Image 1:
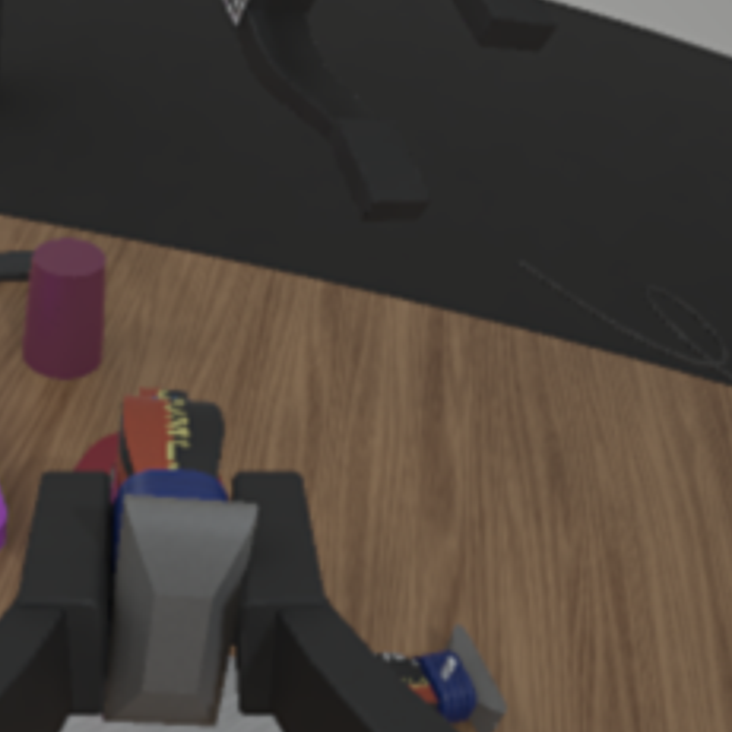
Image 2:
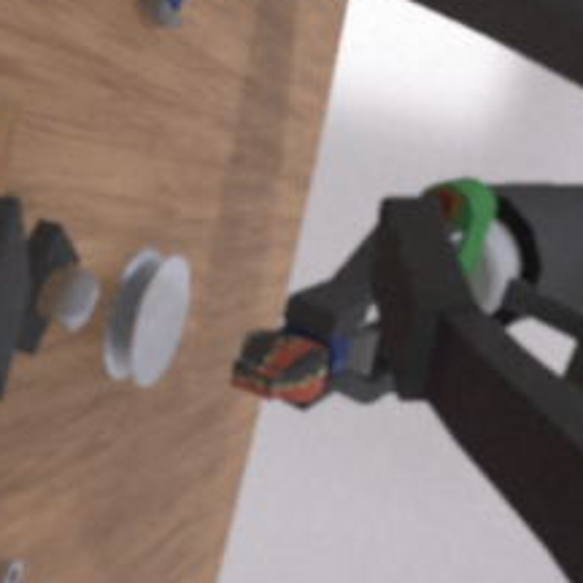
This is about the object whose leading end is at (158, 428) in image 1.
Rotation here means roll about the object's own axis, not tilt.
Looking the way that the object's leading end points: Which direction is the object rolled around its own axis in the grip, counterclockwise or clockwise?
Clockwise
